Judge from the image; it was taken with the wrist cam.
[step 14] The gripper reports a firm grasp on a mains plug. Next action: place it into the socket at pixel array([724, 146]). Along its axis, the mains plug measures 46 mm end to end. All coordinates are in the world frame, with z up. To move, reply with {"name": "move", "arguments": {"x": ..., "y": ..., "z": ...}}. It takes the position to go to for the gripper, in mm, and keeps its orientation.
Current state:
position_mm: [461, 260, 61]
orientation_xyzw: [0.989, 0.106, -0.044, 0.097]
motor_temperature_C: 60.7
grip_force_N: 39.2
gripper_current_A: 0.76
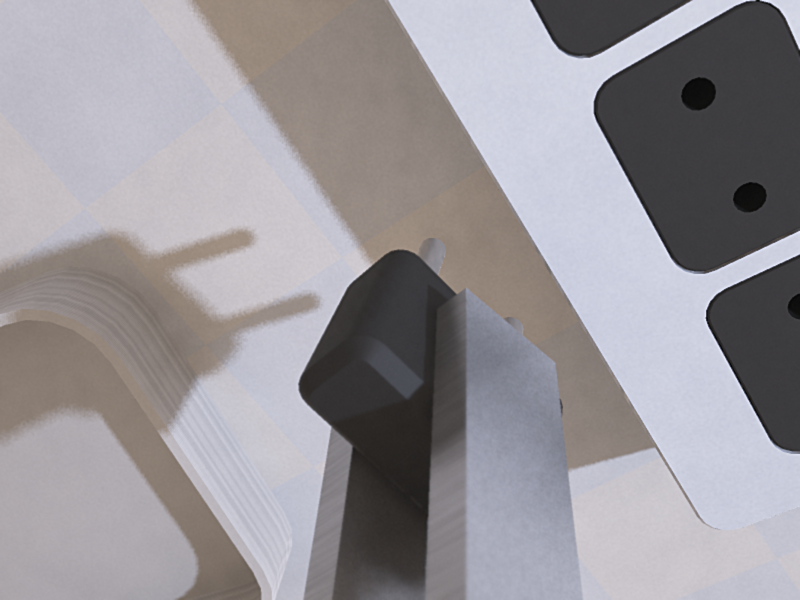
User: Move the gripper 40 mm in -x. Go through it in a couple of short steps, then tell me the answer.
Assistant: Now at [461, 260, 61]
Move by [-40, 0, 0]
x: 461 - 40 = 421
y: 260 + 0 = 260
z: 61 + 0 = 61
Answer: {"name": "move", "arguments": {"x": 421, "y": 260, "z": 61}}
